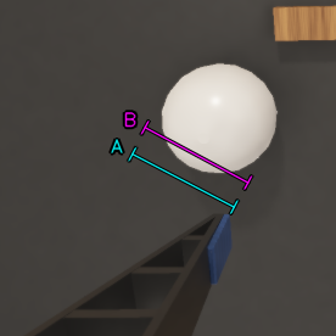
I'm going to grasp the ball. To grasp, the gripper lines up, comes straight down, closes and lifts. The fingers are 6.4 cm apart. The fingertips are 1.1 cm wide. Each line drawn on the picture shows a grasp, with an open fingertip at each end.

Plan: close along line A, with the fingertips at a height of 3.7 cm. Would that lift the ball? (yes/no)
no
